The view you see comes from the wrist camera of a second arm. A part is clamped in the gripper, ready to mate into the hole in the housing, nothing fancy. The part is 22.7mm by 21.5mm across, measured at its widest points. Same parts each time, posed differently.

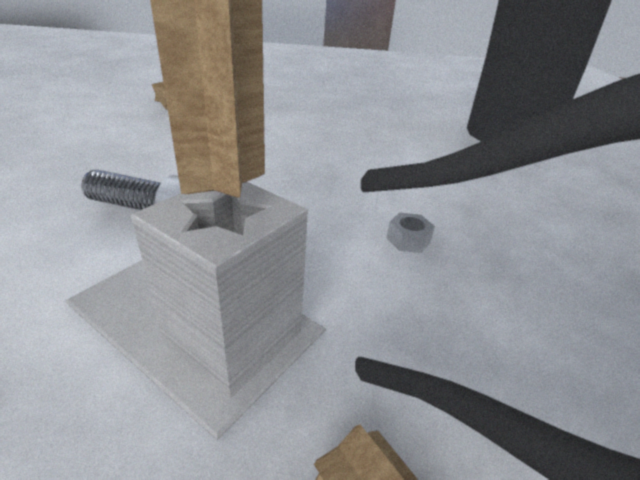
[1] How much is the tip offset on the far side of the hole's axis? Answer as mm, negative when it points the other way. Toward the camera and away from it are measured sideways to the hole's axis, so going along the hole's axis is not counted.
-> 0.0

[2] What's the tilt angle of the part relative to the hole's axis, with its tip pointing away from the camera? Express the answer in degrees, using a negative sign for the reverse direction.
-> 0
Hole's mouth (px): [222, 210]
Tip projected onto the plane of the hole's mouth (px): [222, 210]
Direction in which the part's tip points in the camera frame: [-0.07, 0.81, 0.59]

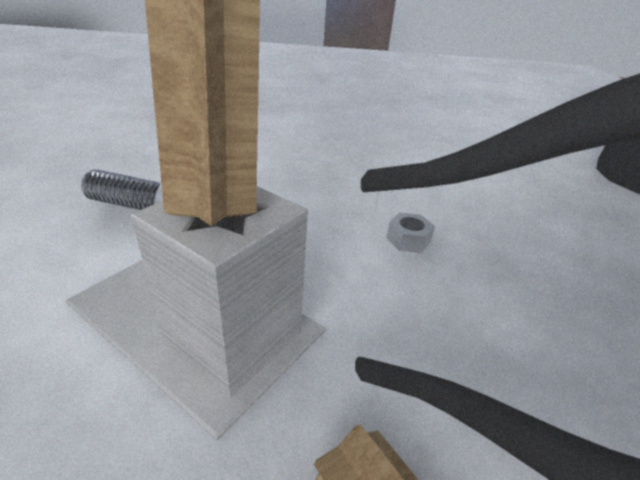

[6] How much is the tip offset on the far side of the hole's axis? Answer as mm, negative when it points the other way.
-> -2.4

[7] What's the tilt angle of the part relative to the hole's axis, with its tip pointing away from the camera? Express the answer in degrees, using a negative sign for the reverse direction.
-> -10
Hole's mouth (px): [222, 210]
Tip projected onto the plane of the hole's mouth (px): [212, 216]
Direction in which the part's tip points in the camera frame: [-0.09, 0.90, 0.43]

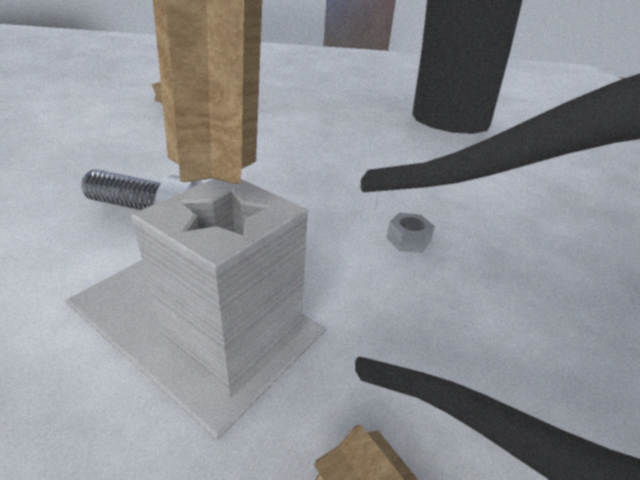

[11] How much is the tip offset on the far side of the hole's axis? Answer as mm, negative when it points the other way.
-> 2.2

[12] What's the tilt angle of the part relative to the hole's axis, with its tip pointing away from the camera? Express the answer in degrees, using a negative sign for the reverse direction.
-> -1
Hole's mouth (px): [222, 210]
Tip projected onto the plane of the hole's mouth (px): [216, 207]
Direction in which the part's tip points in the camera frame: [-0.13, 0.82, 0.56]

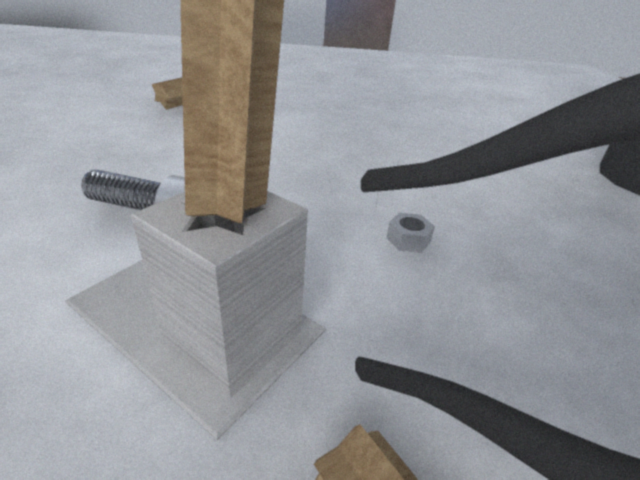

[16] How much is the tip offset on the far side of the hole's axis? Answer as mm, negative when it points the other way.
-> 0.1

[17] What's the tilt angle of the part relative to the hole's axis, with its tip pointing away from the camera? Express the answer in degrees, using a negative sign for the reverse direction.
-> -5
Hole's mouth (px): [222, 210]
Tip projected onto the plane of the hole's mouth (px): [223, 210]
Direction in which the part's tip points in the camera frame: [-0.15, 0.86, 0.49]

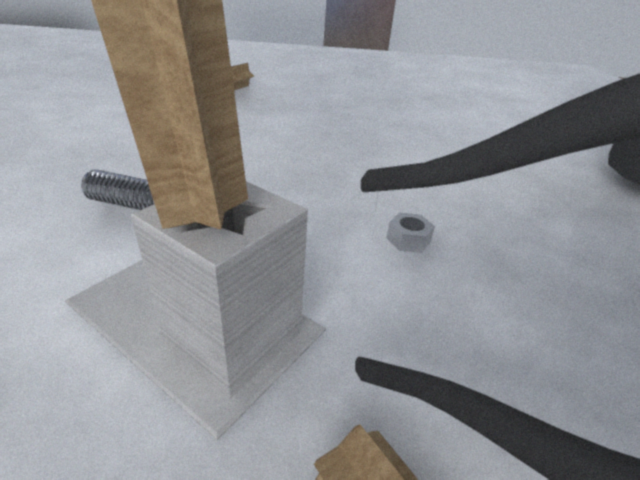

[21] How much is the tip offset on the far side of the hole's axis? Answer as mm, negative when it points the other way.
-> -3.7

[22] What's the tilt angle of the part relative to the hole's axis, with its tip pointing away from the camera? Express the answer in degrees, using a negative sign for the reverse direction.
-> 2
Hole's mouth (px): [222, 210]
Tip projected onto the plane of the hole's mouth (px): [204, 219]
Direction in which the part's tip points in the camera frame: [-0.01, 0.77, 0.63]

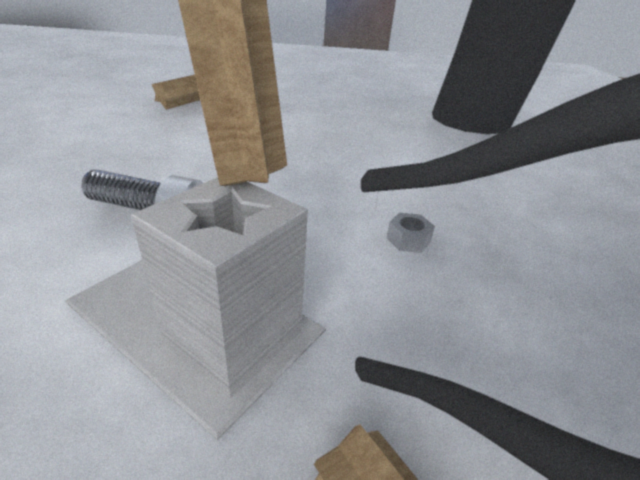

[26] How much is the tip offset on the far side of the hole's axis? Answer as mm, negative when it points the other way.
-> 16.0

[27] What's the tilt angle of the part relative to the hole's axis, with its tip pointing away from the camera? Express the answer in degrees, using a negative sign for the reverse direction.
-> -8
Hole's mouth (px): [222, 210]
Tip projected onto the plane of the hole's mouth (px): [250, 182]
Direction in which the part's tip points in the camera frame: [0.08, 0.86, 0.50]

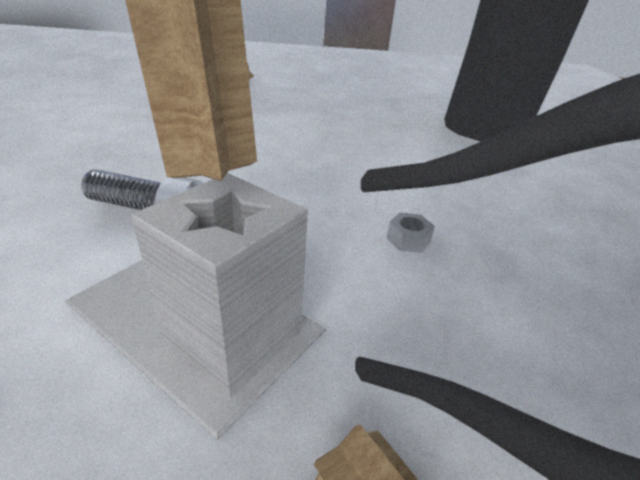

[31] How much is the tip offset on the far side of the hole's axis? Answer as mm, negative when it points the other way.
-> 2.1

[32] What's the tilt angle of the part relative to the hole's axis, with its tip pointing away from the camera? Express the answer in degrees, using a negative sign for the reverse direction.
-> -5
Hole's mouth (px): [222, 210]
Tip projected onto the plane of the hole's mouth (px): [215, 207]
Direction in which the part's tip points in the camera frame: [0.02, 0.85, 0.52]

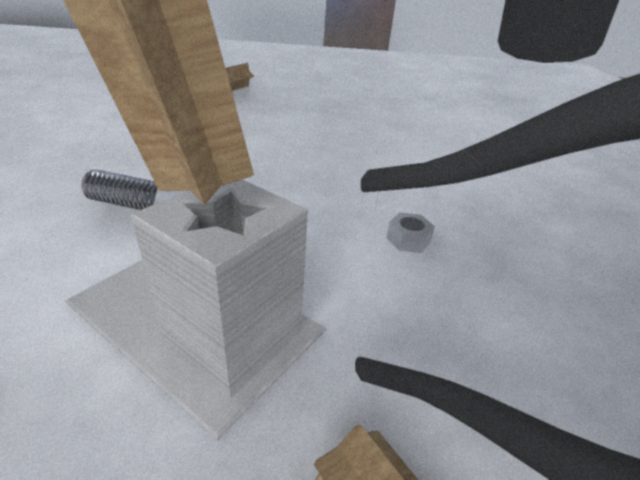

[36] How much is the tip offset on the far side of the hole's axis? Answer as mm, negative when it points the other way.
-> -4.4

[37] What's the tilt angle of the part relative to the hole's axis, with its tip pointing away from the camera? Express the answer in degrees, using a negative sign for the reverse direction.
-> 7
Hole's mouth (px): [222, 210]
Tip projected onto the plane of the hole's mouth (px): [213, 220]
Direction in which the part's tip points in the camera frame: [0.10, 0.69, 0.72]
